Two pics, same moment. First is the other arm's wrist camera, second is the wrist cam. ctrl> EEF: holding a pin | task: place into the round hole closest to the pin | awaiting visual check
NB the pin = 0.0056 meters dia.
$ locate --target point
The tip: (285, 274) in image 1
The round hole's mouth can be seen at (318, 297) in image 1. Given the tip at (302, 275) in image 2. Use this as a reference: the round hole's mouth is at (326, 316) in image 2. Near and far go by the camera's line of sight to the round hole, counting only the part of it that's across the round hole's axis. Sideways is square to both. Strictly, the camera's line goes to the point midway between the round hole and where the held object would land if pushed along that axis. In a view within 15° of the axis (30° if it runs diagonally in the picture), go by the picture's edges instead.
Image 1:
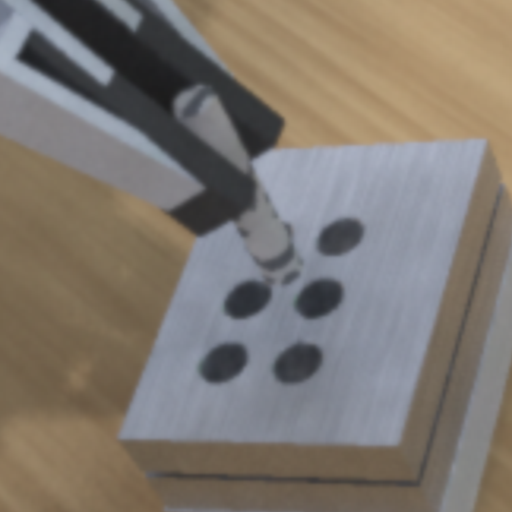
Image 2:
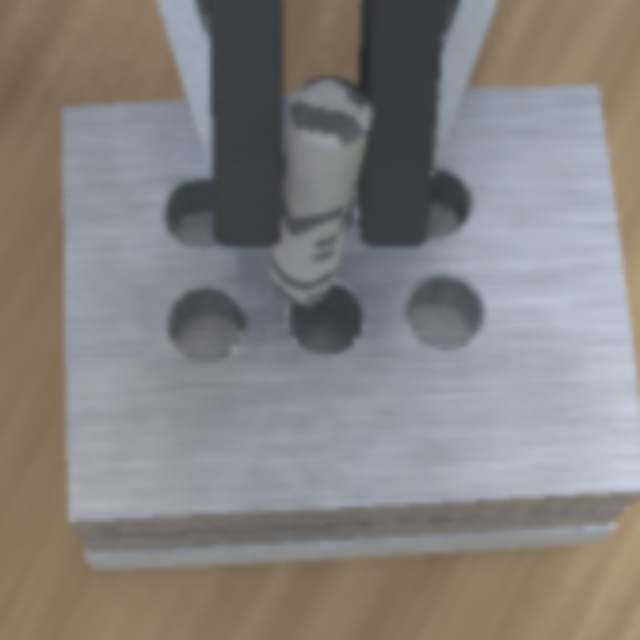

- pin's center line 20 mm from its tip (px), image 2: (318, 179)
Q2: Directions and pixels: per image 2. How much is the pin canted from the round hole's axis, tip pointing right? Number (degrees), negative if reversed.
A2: -2
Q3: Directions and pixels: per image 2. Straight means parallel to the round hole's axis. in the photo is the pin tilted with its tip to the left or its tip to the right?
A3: left
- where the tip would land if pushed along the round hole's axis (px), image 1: (305, 310)
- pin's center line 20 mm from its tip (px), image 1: (228, 167)
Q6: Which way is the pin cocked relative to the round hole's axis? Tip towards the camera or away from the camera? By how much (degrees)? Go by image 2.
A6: 2° towards
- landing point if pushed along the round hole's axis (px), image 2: (300, 304)
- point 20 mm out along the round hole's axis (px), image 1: (266, 199)
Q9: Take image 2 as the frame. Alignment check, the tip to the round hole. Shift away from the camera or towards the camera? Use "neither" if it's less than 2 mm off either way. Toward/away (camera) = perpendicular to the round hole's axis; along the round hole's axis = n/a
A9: neither
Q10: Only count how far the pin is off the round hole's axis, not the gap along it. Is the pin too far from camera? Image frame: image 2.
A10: Yes
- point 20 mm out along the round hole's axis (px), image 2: (335, 237)
